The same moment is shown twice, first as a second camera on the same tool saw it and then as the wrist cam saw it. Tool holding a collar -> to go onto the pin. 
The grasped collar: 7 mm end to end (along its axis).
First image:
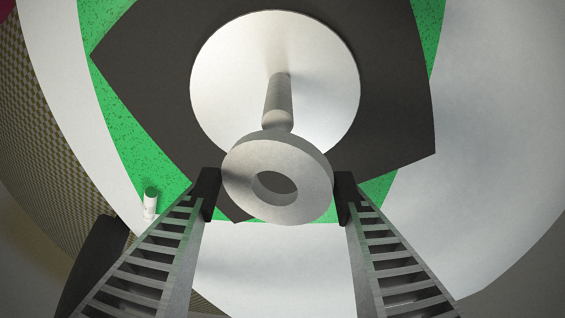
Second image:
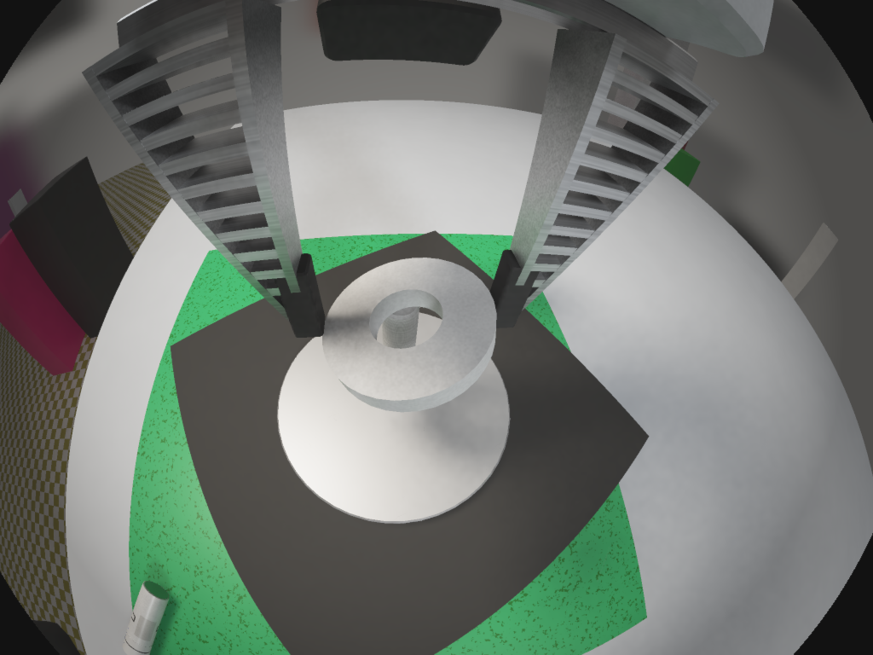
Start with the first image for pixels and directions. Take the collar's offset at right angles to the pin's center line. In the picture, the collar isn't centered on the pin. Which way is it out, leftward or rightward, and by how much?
Rightward, 1.3 mm
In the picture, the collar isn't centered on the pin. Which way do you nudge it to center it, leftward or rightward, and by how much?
Leftward, 1.3 mm
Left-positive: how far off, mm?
-1.3 mm
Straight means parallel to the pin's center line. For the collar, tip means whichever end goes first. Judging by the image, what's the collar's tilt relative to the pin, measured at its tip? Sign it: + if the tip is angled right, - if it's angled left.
14°
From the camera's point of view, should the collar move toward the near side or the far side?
Toward the near side.
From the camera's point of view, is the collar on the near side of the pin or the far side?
The far side.
